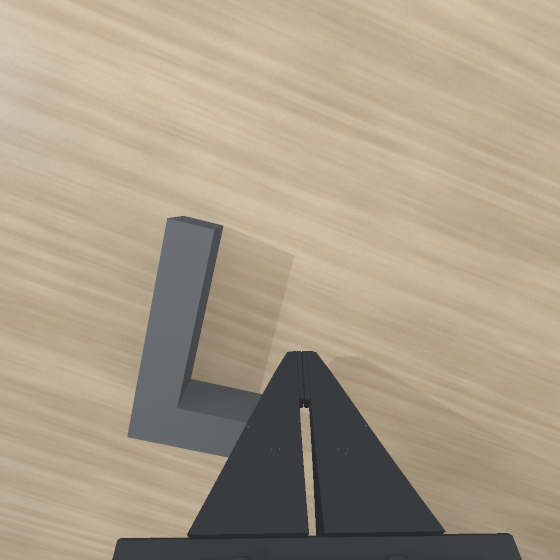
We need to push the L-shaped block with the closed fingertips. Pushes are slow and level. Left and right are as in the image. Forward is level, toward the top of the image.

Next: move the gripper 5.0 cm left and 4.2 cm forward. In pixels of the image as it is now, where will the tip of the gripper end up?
(153, 237)

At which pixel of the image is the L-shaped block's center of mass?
(189, 354)

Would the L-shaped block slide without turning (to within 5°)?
No.

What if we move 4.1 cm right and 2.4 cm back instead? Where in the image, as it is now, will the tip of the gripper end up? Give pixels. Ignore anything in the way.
(409, 413)

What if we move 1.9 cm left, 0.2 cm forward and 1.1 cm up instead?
(246, 363)

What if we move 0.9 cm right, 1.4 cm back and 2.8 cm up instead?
(338, 437)
